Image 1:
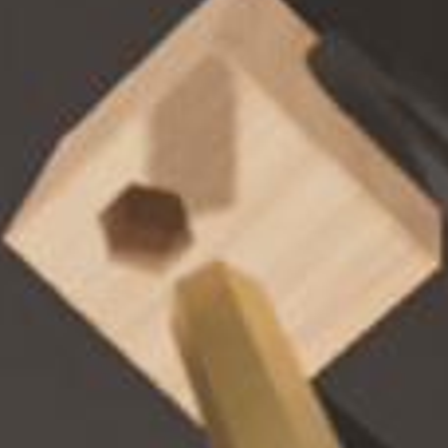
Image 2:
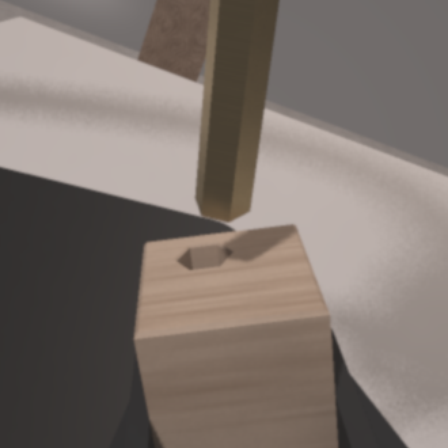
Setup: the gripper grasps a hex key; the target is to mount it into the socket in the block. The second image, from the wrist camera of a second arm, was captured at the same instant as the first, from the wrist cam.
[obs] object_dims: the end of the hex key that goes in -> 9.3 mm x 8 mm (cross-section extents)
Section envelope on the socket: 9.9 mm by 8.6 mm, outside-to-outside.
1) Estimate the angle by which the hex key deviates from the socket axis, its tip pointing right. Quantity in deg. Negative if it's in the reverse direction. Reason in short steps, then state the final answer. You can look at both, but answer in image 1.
Tip at (213, 302)
20 mm back along its center line: (256, 407)
If it were straight, that would be at (184, 401)
The difference has a component of 69.9 px right
At about 12.4 px/mm, that's 69.9 / 12.4 = 5.6 mm
Its rear end leans asin(5.6 / 20) = 16° that way, so its tip points left
Answer: -16

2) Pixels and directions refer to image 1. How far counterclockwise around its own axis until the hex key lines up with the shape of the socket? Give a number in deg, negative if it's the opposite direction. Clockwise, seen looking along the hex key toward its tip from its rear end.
20

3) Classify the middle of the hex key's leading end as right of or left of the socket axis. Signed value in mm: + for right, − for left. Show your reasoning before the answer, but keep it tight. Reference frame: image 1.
Tip at (213, 302), socket at (145, 229)
Gap along the axis ≈ 12.0 mm
Pushed straight in, it lands at (228, 252)
Its miss has a component of 86.0 px right
Scale that way ≈ 10.41 px/mm
Offset = 86.0 / 10.41 = 8.3 mm
Answer: 8.3
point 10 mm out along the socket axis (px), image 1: (128, 269)
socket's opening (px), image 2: (203, 255)
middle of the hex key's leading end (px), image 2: (222, 207)
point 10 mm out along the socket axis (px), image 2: (196, 204)
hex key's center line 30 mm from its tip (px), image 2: (241, 29)
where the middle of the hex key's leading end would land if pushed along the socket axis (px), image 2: (230, 272)
